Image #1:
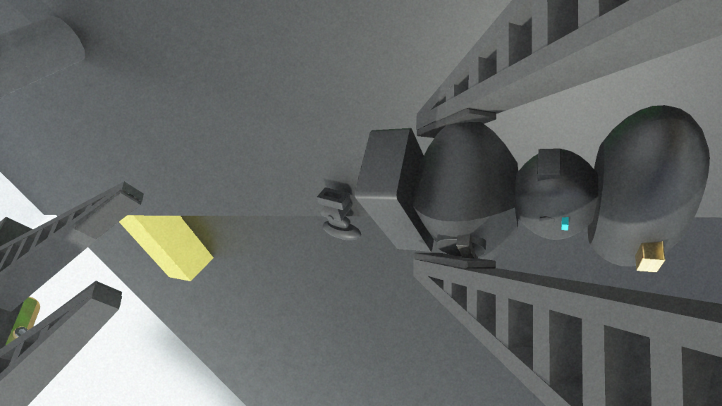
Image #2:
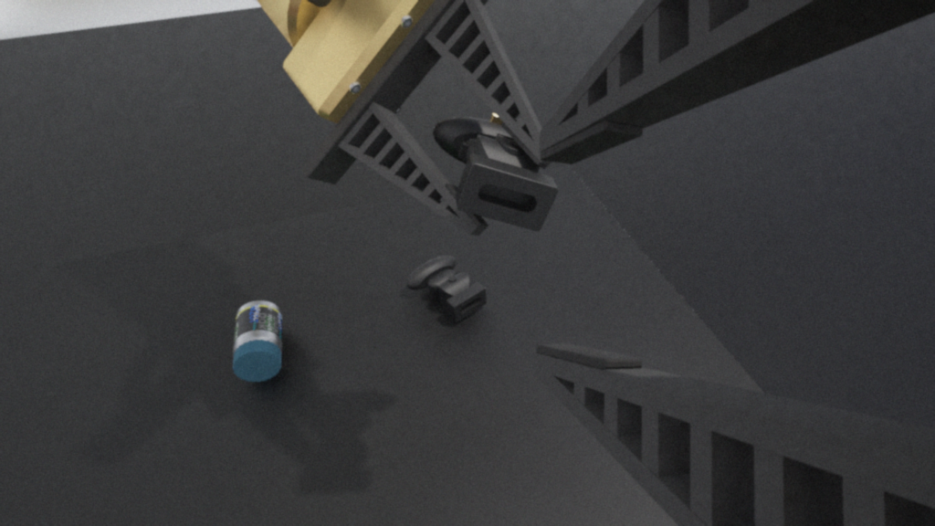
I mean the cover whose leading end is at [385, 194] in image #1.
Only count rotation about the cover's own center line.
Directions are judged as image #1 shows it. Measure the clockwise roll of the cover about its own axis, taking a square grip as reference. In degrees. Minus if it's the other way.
23.6
